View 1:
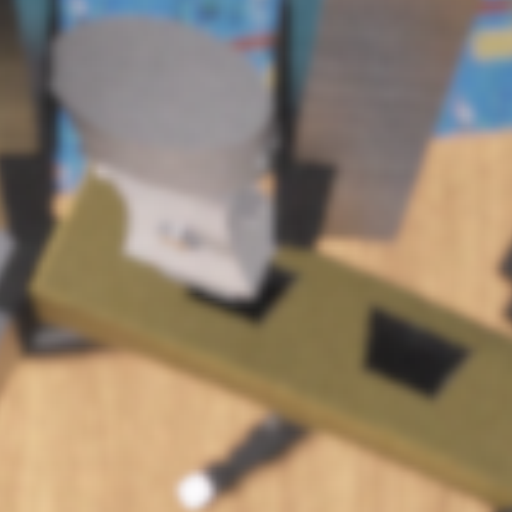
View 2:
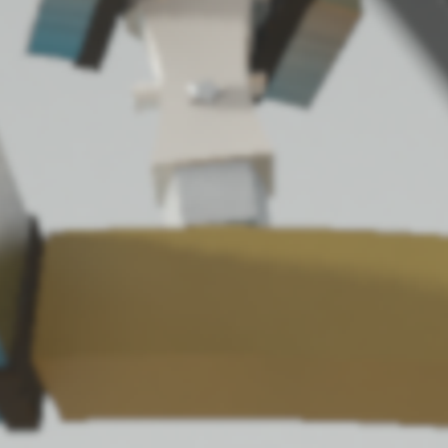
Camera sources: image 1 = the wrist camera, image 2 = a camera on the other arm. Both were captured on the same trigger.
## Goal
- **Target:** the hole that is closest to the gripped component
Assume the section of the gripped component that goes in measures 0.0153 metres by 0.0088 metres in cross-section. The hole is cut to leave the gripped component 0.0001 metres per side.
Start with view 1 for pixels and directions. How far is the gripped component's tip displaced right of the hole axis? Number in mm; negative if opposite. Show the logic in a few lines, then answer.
Tip at [212, 259], hole at [235, 281]
Gap along the axis ≈ 5.4 mm
Pushed straight in, it lands at [211, 269]
Its miss has a component of 24.7 px left
Scale that way ≈ 7.23 px/mm
Offset = 24.7 / 7.23 = 3.4 mm
So: -3.4
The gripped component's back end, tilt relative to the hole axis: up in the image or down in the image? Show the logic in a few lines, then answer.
Tip at [212, 259]
50 mm back along its center line: [169, 117]
If it were straight, that would be at [228, 140]
The difference has a component of 23.4 px up in the image
At about 8.77 px/mm, that's 23.4 / 8.77 = 2.7 mm
Its back end leans asin(2.7 / 50) = 3° that way, so its tip points down in the image
So: Up
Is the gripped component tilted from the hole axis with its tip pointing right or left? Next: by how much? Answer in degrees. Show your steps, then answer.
Tip at [212, 259]
50 mm back along its center line: [169, 117]
If it were straight, that would be at [228, 140]
The difference has a component of 59.4 px left
At about 9.81 px/mm, that's 59.4 / 9.81 = 6.1 mm
Its back end leans asin(6.1 / 50) = 7° that way, so its tip points right
So: 7 deg right
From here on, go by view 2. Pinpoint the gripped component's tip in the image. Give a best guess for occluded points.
[220, 237]
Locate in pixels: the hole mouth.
[245, 266]
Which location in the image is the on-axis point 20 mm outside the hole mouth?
[251, 158]
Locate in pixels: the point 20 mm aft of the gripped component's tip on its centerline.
[209, 134]
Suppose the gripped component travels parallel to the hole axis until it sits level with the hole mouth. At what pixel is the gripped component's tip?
[218, 267]
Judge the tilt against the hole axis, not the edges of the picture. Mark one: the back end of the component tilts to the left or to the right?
left
